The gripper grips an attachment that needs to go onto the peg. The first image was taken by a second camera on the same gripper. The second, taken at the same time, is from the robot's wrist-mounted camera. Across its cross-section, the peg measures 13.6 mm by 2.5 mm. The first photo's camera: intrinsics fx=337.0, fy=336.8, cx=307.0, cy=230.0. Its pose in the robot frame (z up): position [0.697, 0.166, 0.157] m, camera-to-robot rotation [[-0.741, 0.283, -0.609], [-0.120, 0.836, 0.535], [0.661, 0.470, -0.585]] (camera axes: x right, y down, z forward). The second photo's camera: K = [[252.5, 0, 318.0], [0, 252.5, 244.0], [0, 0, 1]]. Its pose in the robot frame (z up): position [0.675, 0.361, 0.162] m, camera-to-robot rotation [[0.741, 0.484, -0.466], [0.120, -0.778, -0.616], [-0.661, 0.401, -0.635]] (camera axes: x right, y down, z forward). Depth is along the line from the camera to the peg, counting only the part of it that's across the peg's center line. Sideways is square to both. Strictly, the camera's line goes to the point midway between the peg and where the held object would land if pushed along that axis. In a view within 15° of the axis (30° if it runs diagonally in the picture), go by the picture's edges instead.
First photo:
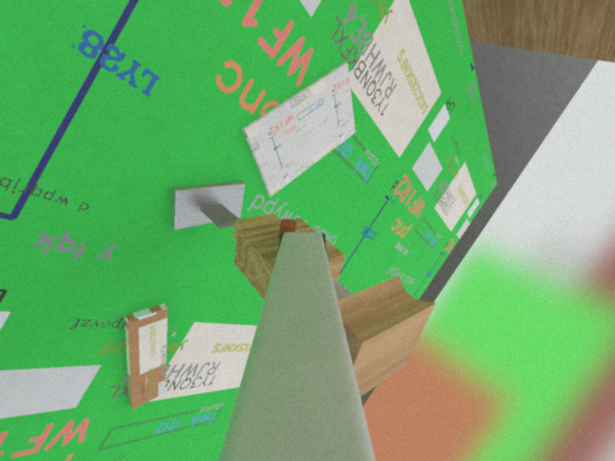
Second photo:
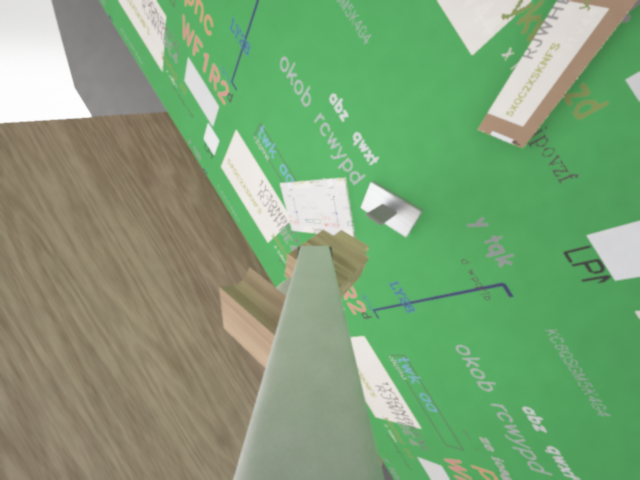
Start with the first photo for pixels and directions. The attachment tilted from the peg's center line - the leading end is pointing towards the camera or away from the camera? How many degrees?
3° away
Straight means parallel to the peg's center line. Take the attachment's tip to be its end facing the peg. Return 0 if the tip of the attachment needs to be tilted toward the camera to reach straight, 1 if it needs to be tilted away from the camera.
0
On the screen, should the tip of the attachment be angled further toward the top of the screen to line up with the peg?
No
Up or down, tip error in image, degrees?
Up 4°
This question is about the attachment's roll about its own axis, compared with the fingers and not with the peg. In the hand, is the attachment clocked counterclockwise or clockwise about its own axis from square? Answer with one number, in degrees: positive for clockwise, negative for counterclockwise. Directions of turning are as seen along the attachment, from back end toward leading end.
+12
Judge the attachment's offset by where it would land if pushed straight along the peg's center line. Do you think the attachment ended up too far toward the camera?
Yes
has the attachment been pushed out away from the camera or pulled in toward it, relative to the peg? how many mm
pulled in toward the camera, 8 mm
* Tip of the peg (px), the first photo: (230, 224)
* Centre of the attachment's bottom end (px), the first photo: (253, 226)
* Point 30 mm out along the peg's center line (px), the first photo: (261, 251)
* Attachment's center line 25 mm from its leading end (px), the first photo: (280, 252)
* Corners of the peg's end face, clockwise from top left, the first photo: (220, 224), (241, 220), (240, 224), (219, 228)
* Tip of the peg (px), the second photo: (373, 219)
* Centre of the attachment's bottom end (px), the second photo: (352, 243)
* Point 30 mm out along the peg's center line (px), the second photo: (349, 235)
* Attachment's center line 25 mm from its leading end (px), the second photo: (332, 261)
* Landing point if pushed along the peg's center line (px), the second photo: (369, 231)
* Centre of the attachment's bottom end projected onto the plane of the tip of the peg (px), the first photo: (230, 207)
